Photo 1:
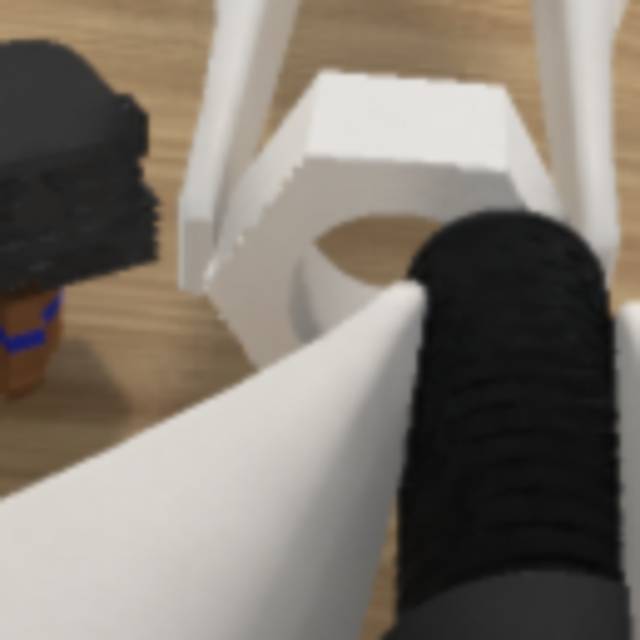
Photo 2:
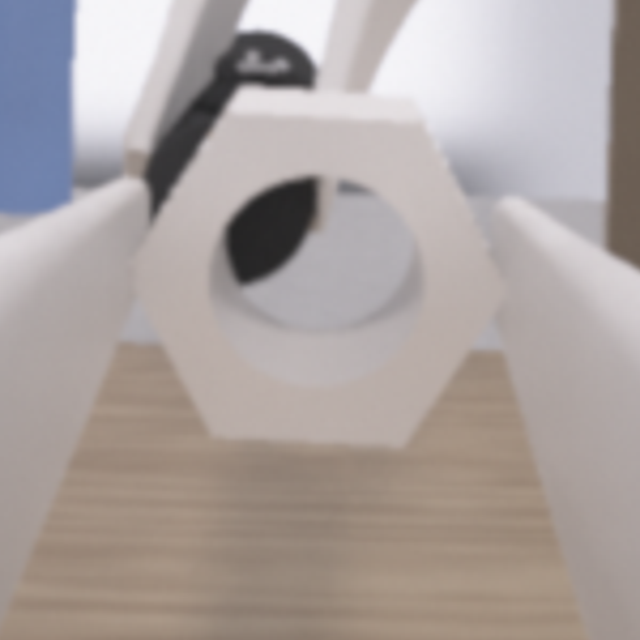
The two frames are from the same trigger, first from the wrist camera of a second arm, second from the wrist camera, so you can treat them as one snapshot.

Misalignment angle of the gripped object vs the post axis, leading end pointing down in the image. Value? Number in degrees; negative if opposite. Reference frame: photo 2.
-1
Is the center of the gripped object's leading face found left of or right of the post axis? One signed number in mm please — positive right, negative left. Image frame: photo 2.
10
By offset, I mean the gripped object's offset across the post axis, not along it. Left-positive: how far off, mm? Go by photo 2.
-10 mm
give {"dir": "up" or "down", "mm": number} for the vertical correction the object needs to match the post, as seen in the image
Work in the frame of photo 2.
{"dir": "up", "mm": 4}
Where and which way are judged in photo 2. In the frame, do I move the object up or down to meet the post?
up
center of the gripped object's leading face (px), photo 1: (394, 303)
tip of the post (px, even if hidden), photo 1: (503, 288)
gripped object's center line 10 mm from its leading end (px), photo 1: (399, 247)
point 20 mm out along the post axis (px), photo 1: (495, 179)
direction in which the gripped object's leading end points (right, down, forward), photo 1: [0.03, 0.49, -0.87]
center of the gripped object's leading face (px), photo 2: (319, 236)
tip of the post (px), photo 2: (226, 203)
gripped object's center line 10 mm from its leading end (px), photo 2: (317, 261)
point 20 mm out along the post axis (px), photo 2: (214, 248)
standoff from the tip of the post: 1 mm
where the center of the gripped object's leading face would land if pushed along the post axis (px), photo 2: (319, 235)
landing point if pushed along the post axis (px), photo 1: (394, 307)
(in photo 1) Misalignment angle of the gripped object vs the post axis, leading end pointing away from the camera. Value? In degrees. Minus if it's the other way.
-1
